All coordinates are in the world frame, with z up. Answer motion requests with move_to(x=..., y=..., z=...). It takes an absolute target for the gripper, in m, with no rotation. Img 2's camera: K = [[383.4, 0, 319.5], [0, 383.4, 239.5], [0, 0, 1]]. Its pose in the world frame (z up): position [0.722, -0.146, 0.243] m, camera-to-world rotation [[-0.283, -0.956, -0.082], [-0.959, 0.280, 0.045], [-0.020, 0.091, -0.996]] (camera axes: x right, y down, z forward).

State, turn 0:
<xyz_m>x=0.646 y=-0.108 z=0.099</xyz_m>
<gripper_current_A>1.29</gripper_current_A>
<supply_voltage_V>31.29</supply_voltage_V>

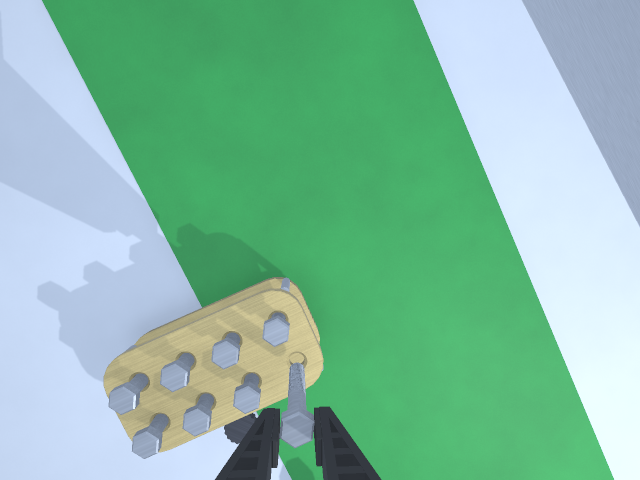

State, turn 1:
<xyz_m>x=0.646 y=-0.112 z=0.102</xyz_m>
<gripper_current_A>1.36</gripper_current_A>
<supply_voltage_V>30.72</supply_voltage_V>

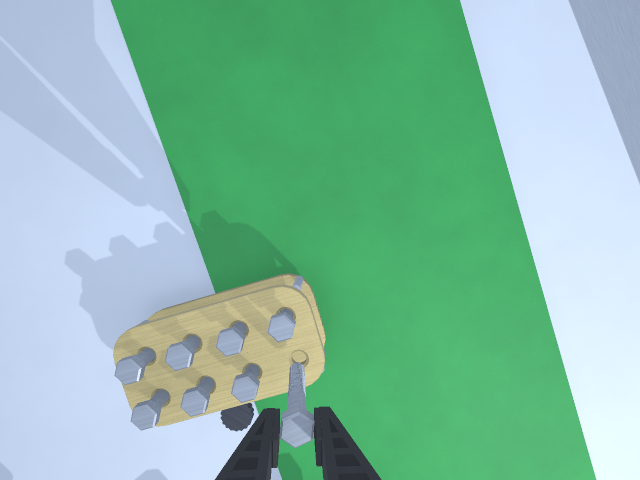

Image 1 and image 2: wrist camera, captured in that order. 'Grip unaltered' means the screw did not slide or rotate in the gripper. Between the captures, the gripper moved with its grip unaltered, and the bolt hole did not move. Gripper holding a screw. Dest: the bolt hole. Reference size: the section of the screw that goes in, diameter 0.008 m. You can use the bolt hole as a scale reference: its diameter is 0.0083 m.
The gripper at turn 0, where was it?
x=0.646 y=-0.108 z=0.099
